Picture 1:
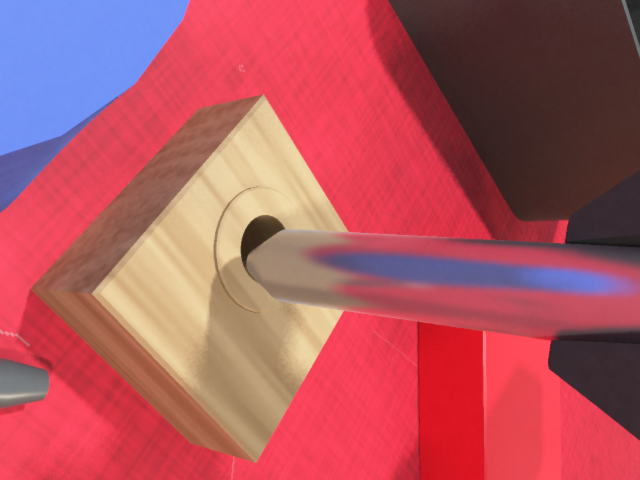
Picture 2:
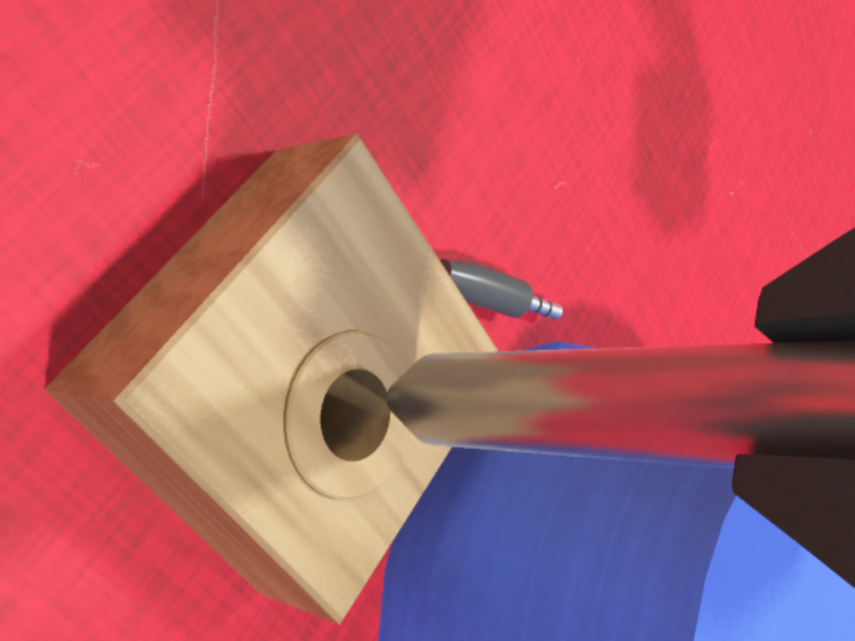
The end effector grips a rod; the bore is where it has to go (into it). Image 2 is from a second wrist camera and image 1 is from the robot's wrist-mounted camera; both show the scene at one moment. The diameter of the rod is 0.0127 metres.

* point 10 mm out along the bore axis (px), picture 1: (305, 249)
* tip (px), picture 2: (399, 398)
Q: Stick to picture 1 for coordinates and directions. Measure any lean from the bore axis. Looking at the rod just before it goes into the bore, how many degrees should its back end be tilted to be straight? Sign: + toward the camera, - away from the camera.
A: +2°
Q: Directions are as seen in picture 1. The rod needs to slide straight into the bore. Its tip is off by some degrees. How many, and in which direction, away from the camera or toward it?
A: 2 degrees, toward the camera.
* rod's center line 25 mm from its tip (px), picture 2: (532, 401)
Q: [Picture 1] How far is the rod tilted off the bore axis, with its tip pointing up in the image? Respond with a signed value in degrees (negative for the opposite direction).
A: 3
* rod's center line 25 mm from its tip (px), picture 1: (369, 273)
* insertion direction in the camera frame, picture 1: [-0.76, 0.01, 0.65]
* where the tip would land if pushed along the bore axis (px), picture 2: (385, 396)
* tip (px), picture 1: (255, 262)
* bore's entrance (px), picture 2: (356, 415)
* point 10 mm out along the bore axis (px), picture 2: (405, 421)
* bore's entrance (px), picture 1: (266, 249)
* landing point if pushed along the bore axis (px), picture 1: (244, 262)
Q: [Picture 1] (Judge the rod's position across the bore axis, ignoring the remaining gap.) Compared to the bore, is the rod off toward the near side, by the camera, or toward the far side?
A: Toward the near side, 5.5 mm.
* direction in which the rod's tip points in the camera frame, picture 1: [-0.78, -0.05, 0.63]
